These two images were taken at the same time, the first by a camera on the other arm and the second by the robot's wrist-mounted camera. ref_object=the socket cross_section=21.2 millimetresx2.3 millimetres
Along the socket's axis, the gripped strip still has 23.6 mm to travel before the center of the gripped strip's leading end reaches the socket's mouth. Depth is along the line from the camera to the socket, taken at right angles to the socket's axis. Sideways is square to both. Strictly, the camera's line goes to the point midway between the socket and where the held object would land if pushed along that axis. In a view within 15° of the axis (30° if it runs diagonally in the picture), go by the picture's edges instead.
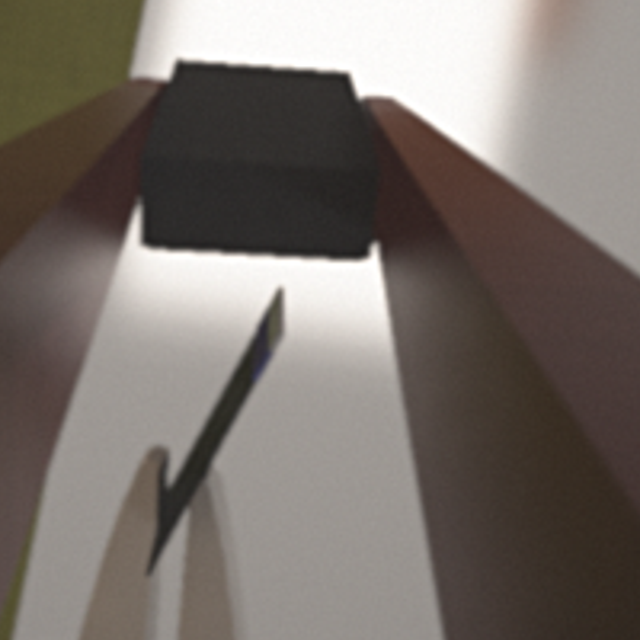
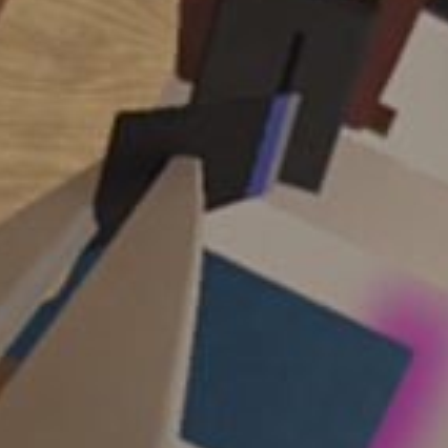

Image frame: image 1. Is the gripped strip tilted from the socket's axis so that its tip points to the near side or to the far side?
far side
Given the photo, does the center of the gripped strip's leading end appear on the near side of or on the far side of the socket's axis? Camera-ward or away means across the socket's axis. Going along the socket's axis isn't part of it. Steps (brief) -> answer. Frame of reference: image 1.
Image 1: tip at (282, 307), socket at (269, 201)
Image 2: tip at (283, 142), socket at (286, 76)
Let g be the gap along the axis, d the offset away from image 1's camera, and s the offset to the right in image 1
s ≈ 3.9 mm
In image 1 it looks 18.9 mm out along the axis: 0.89 g - 0.45 d + 0.01 s = 18.9
In image 2 it looks 11.9 mm out along the axis: 0.34 g + 0.93 d - 0.17 s = 11.9
Solving: g = 23.7 mm, d = 4.9 mm
Final answer: far side
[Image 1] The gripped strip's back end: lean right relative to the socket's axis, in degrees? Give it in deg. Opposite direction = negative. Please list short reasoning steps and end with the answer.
Tip at (282, 307)
50 mm back along its center line: (159, 530)
If it were straight, that would be at (262, 522)
The difference has a component of 99.0 px left
At about 5.11 px/mm, that's 99.0 / 5.11 = 19.4 mm
Its back end leans asin(19.4 / 50) = 23° that way, so its tip points right
Final answer: -23
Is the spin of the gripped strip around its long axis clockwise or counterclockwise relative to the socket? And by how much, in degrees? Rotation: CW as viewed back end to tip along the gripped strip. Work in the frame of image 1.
counterclockwise, 4°
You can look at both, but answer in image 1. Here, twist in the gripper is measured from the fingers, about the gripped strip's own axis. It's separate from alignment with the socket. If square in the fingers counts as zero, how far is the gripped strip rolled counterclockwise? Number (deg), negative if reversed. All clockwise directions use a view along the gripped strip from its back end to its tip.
-18
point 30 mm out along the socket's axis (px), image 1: (256, 352)
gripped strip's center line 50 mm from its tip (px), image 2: (107, 181)
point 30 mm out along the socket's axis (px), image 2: (263, 127)
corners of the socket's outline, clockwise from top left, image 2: (295, 30), (305, 33), (278, 121), (268, 118)
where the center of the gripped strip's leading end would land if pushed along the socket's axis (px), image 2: (299, 101)
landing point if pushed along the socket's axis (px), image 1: (292, 190)
